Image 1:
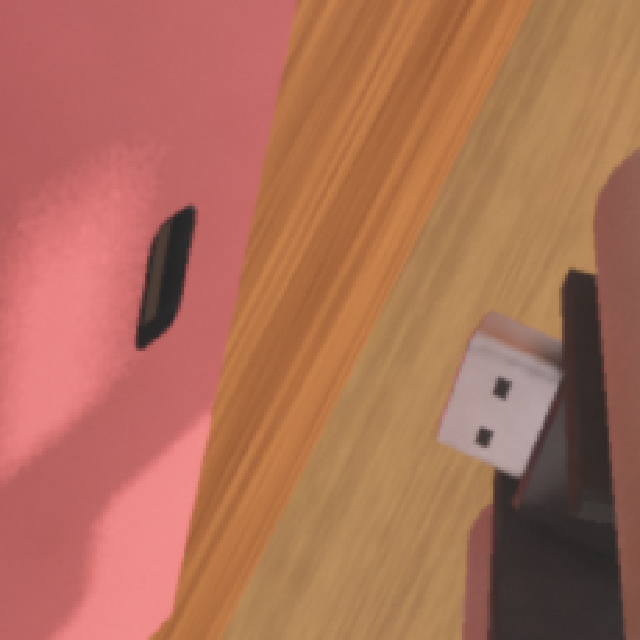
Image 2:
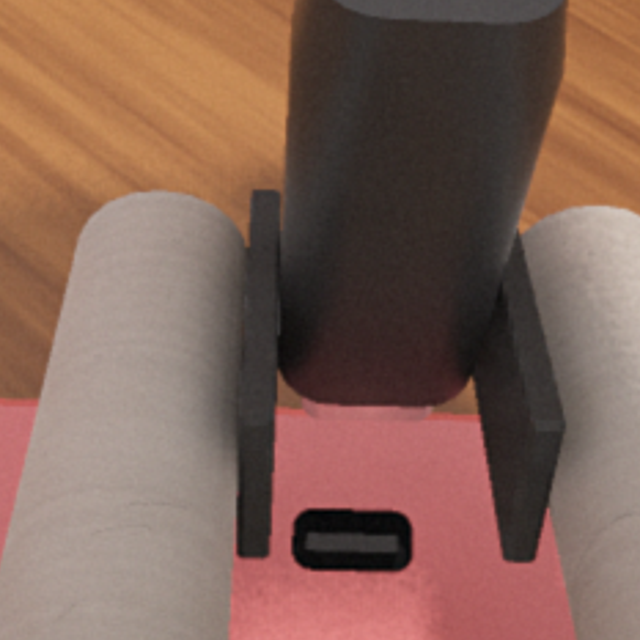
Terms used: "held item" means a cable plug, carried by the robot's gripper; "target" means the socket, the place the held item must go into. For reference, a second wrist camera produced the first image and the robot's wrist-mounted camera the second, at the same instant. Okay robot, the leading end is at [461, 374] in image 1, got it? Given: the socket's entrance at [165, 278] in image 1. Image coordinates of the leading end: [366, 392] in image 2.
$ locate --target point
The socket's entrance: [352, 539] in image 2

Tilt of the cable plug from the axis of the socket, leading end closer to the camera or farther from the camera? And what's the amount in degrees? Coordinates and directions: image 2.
Closer, 2 degrees

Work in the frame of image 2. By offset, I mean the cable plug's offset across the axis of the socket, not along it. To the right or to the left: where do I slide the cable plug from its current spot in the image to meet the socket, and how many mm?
To the right, 0.7 mm

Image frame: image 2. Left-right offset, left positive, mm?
0.7 mm

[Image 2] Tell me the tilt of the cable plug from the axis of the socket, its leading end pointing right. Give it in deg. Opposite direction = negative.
-1

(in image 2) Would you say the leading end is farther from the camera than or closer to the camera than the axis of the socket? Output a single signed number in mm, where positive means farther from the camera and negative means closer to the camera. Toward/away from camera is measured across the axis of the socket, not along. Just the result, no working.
4.3

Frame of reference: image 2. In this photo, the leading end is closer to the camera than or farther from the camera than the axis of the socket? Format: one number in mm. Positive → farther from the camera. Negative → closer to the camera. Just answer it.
4.3

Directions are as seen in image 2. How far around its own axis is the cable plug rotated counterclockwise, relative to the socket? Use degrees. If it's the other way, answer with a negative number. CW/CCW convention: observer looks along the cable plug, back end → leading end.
1
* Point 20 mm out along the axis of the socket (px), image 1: [405, 388]
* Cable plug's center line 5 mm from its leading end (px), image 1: [521, 401]
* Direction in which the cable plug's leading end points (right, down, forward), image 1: [-0.91, -0.41, 0.06]
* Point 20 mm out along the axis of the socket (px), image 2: [365, 454]
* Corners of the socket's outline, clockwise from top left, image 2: [293, 506], [412, 510], [413, 573], [290, 570]
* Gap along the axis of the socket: 22.8 mm
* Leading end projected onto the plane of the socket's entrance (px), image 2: [352, 497]
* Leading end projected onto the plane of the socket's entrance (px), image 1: [197, 254]
